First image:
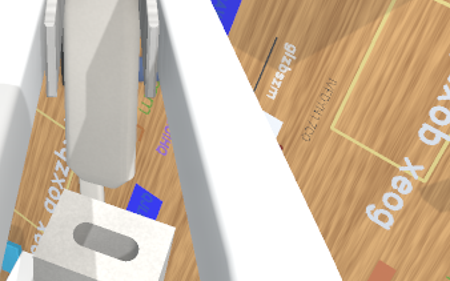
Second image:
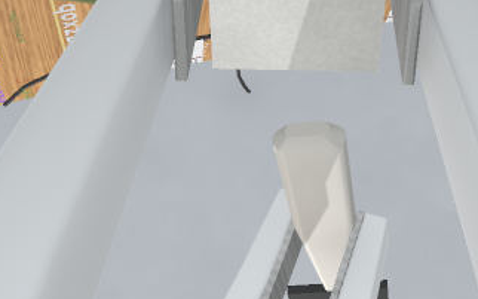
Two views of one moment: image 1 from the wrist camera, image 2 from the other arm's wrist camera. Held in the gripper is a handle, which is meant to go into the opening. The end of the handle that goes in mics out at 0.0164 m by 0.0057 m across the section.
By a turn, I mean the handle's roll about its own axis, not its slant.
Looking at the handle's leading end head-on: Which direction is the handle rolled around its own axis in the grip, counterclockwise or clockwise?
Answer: counterclockwise
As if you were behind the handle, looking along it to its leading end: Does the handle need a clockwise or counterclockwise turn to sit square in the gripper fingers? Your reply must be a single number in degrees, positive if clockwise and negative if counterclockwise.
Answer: -20.6
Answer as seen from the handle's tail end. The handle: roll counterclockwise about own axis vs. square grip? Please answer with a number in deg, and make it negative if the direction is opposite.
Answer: -20.6
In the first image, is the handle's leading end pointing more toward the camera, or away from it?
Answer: away
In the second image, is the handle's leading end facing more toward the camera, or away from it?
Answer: toward
